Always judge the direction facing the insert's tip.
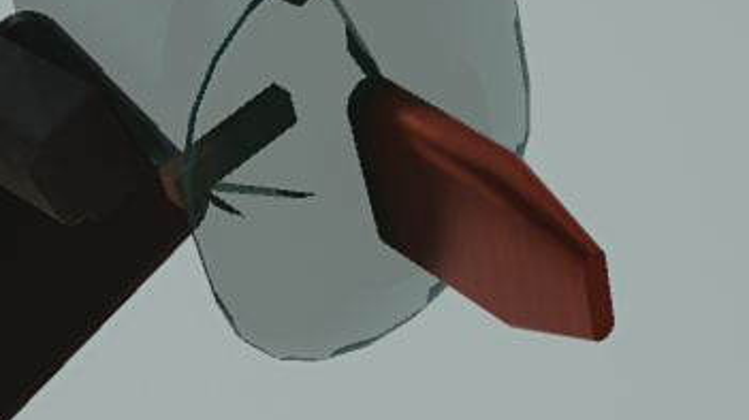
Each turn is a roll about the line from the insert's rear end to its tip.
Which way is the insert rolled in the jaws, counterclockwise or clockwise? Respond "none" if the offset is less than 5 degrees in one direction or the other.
Clockwise
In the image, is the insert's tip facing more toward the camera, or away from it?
Toward
